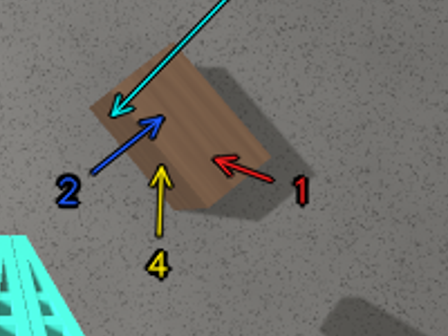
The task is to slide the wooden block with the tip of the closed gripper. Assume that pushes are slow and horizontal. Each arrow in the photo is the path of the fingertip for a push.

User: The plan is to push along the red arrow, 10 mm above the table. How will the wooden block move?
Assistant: It slides along with almost no turn.
